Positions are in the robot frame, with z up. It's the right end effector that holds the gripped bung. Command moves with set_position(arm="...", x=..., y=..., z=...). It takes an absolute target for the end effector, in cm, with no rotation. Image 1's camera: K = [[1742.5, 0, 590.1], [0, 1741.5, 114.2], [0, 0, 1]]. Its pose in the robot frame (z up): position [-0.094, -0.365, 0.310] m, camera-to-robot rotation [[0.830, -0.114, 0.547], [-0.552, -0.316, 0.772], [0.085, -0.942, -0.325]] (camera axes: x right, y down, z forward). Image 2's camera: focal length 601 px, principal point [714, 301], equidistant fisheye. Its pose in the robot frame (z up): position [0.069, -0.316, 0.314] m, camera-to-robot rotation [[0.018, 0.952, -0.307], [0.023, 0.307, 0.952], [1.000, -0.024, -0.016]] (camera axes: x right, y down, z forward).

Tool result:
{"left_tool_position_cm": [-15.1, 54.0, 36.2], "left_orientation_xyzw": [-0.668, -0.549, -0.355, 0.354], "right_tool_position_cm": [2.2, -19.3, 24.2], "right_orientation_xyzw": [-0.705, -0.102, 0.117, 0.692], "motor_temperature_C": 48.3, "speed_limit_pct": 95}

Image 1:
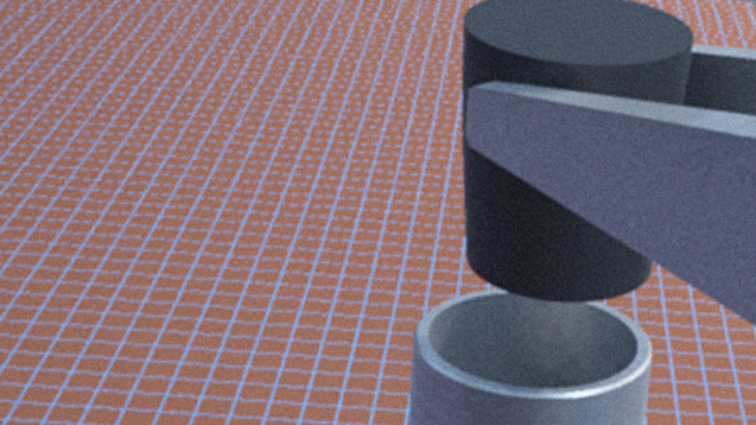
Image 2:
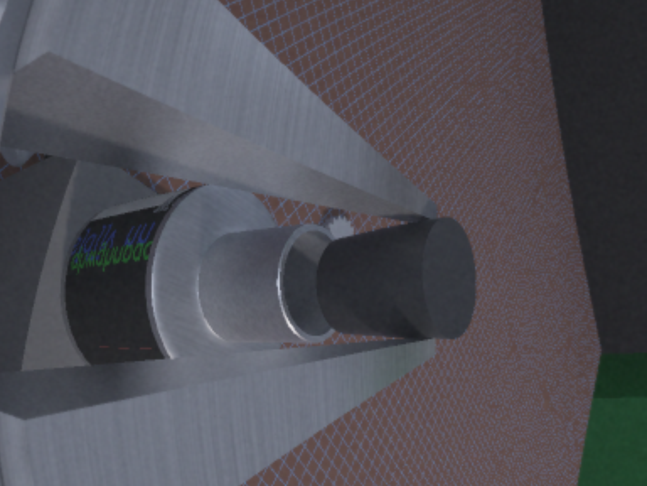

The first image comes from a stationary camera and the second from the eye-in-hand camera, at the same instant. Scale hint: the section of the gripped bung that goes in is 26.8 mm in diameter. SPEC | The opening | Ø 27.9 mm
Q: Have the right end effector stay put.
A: set_position(arm="right", x=2.2, y=-19.3, z=24.2)
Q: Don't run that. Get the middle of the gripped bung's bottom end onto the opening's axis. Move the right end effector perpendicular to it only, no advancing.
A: set_position(arm="right", x=2.0, y=-19.1, z=24.2)
